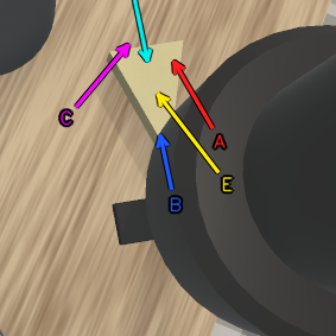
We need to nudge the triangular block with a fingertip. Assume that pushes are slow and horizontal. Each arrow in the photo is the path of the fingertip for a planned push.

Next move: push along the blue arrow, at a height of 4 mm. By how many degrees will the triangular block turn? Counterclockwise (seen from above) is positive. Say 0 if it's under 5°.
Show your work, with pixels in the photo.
The push goes from (171, 188) to (160, 136).
In the photo, it goes mostly up.
The center of mass is at (151, 85).
The push's line passes through the center of mass.
Pushing up, through the center of mass, slides it with almost no turn.
Answer: 0
